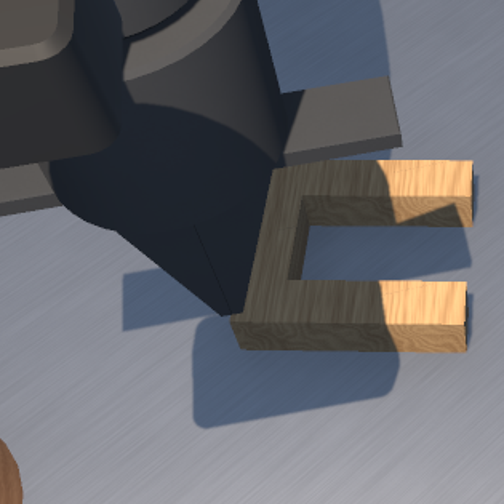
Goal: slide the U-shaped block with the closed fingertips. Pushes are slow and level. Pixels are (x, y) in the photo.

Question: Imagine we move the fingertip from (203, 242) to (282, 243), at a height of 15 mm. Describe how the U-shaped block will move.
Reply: It slides along with almost no turn.

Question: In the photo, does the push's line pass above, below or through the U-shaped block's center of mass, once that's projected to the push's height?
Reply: Through it

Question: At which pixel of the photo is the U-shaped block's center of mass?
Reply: (344, 251)

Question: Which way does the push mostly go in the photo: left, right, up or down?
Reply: right
